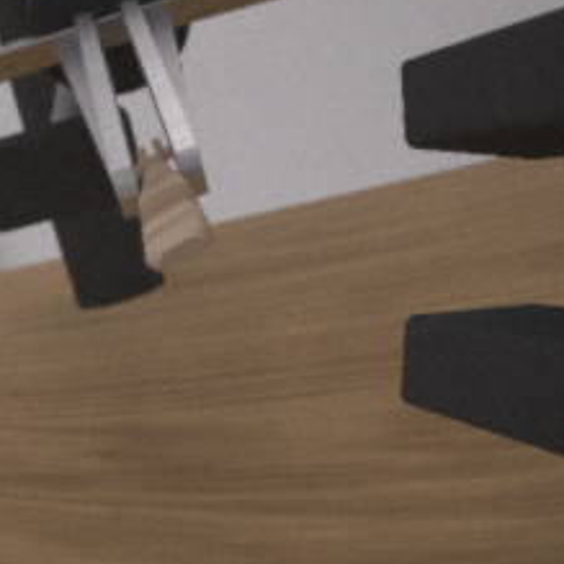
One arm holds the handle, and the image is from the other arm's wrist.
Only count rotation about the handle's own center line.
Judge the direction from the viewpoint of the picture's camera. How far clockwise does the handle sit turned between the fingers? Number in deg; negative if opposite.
-15.0
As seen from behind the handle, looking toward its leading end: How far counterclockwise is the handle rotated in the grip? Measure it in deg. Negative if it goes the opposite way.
-15.0
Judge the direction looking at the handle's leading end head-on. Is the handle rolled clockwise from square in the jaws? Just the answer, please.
No
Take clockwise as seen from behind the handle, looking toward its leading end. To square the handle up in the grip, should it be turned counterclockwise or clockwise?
Counterclockwise
